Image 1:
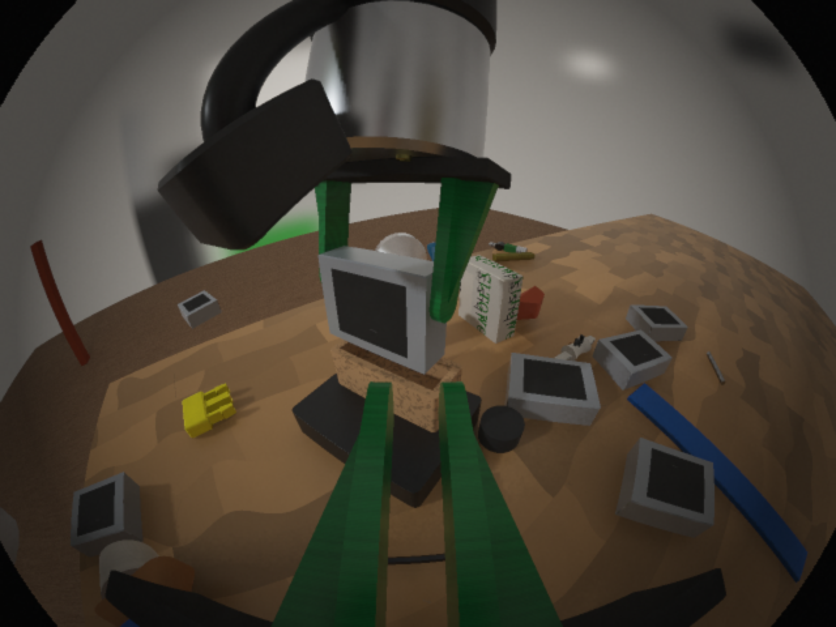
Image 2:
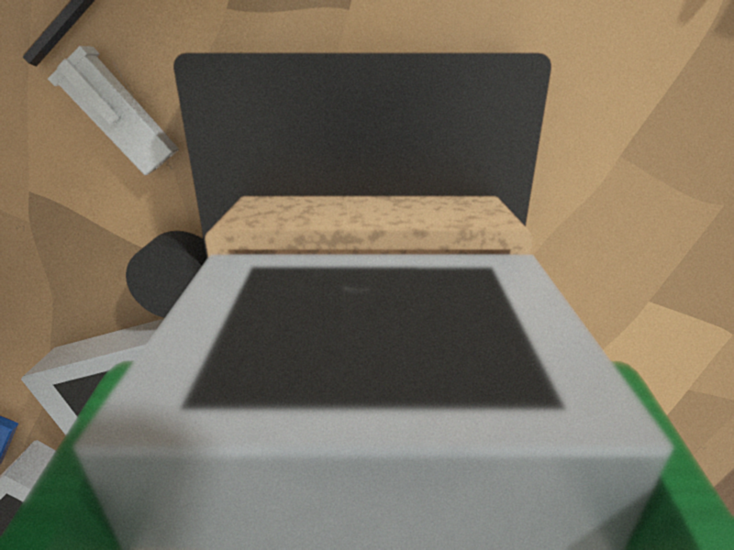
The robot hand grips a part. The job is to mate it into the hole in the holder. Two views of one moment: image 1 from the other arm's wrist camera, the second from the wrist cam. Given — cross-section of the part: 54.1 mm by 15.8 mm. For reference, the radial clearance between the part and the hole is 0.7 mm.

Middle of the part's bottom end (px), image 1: [383, 344]
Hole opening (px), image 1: [392, 357]
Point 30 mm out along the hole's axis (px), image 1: [386, 302]
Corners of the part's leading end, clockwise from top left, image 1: [331, 334], [352, 321], [442, 355], [424, 374]
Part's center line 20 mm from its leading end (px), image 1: [380, 304]
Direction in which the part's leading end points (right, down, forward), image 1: [0.01, 0.86, 0.50]
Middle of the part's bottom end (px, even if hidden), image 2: [371, 293]
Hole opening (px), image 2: [369, 288]
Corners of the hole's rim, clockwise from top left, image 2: [227, 249], [510, 249], [499, 324], [238, 324]
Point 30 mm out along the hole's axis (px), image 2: [368, 386]
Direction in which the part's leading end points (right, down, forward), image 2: [0.00, -0.48, 0.88]
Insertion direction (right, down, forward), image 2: [0.00, -0.43, 0.90]
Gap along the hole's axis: 10.7 mm
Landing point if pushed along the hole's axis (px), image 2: [371, 267]
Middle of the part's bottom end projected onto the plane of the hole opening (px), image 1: [385, 362]
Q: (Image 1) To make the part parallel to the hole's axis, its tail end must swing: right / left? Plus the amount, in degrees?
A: 2.0° left
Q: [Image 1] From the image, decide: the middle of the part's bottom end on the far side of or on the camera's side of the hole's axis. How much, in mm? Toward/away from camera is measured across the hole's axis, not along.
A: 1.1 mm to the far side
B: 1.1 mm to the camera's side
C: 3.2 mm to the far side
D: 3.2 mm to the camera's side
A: D
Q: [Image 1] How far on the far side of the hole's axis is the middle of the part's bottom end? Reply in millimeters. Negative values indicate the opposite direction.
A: -3.2
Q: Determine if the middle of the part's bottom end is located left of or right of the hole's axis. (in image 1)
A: Left
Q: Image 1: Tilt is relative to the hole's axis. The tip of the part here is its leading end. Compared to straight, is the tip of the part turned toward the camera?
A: Yes
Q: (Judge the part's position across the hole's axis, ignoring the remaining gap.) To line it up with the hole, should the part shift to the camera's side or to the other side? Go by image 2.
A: the other side
